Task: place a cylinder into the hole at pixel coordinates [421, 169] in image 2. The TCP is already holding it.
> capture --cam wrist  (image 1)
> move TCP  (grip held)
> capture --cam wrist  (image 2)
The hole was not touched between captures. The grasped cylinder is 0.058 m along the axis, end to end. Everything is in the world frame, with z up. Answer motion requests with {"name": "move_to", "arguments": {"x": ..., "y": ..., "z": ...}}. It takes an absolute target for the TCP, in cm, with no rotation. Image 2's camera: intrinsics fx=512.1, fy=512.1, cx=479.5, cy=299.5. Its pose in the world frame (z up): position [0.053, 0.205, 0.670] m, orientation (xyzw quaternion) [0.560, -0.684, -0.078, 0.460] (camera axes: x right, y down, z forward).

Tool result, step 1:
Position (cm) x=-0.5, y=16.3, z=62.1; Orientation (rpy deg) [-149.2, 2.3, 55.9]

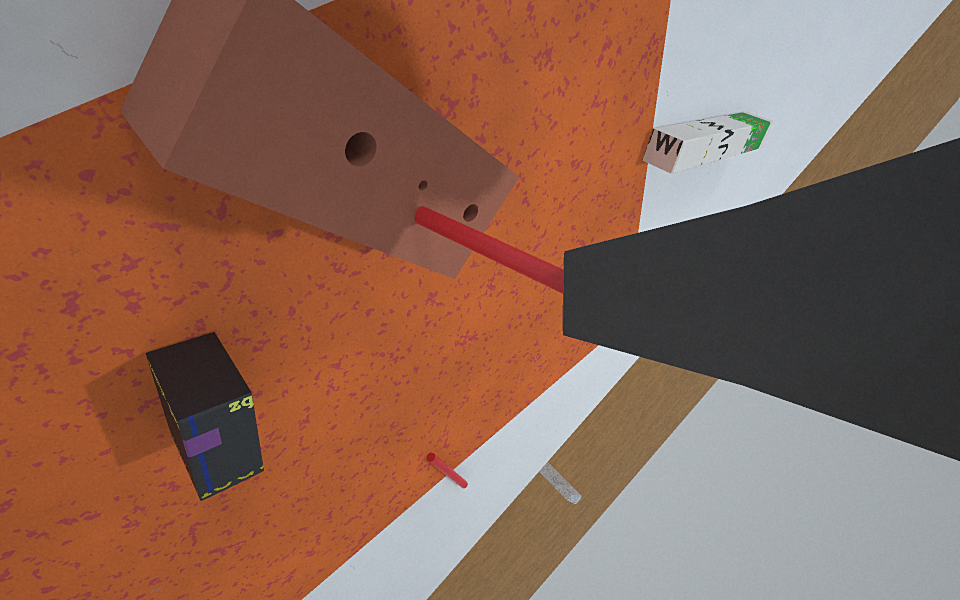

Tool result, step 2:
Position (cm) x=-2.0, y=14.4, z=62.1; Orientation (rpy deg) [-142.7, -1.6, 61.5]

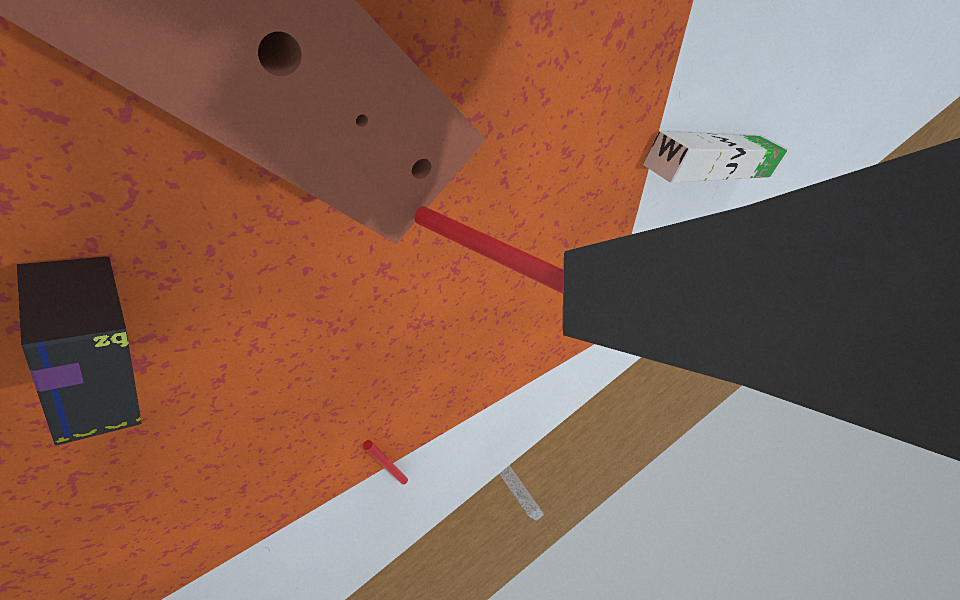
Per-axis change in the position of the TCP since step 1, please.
x=-1.5, y=-1.9, z=0.0

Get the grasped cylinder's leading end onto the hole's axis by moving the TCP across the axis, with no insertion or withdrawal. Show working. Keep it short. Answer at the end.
Now at x=-2.0, y=14.4, z=62.1
Move by x=1.1, y=-0.2, z=0.0
x: -2.0 + 1.1 = -0.9
y: 14.4 - 0.2 = 14.2
z: 62.1 + 0.0 = 62.1
=> {"name": "move_to", "arguments": {"x": -0.9, "y": 14.2, "z": 62.1}}
